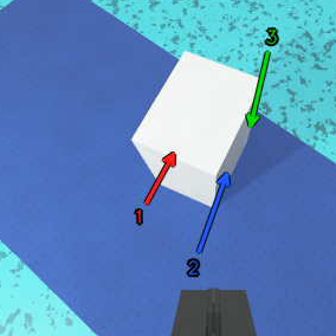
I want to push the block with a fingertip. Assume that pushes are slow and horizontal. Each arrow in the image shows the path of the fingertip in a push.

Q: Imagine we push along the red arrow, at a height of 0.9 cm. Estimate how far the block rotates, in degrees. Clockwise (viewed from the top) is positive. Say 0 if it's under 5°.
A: 28
